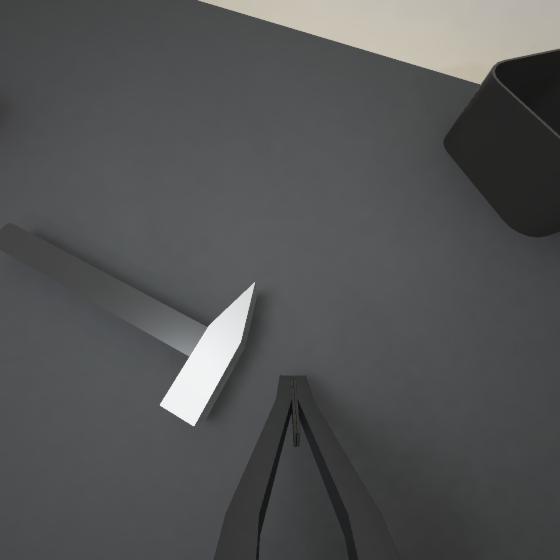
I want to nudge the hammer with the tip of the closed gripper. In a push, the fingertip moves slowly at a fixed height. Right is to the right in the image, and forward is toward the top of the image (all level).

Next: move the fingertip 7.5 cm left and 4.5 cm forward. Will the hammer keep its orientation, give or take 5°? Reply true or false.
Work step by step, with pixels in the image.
The push goes from (292, 381) to (188, 314).
In the image, it goes mostly left.
The center of mass is at (200, 347).
The push's line passes above the center of mass.
Pushing left, above the center of mass, turns it counterclockwise.
Answer: false

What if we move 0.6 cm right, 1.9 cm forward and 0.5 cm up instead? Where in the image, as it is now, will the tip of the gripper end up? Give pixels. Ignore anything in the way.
(301, 351)

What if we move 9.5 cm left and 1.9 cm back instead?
(141, 414)

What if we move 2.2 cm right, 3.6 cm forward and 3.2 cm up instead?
(331, 316)

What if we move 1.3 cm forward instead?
(292, 360)

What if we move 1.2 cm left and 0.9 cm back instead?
(274, 396)

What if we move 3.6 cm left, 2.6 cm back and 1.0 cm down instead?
(237, 425)
